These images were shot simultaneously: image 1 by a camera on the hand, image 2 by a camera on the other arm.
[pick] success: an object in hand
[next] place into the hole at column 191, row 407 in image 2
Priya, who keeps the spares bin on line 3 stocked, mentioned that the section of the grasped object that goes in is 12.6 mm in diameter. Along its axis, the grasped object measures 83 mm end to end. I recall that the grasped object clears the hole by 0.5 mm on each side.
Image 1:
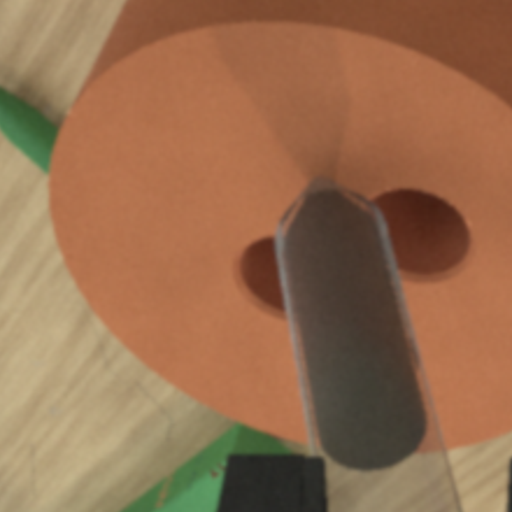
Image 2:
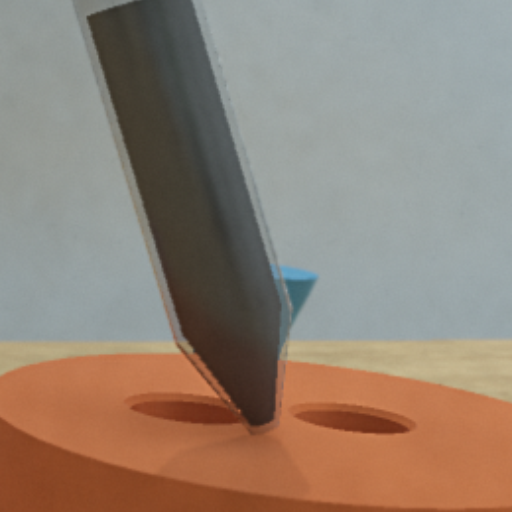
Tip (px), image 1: (320, 188)
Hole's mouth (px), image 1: (413, 236)
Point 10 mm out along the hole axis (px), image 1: (396, 295)
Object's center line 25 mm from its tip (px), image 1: (346, 307)
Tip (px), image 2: (264, 428)
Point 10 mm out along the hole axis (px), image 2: (201, 318)
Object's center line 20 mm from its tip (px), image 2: (210, 246)
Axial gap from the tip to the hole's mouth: 1 mm
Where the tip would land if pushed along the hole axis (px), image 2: (263, 435)
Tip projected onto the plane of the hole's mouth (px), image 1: (321, 184)
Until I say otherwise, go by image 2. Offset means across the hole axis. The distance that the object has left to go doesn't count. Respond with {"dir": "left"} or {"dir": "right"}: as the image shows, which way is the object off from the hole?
{"dir": "right"}
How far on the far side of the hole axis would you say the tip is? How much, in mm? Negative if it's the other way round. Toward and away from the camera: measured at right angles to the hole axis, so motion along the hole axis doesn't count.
-10
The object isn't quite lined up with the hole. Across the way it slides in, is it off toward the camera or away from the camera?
toward
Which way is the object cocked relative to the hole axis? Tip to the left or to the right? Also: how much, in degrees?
23° right
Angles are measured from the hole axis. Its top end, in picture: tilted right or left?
left
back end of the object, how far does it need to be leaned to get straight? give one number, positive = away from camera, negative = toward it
+4°
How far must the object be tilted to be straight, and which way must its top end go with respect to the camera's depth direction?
4 degrees, top end away from the camera
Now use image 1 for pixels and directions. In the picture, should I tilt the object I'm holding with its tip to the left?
No
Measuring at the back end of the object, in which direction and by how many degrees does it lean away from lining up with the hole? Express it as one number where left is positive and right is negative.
-16°
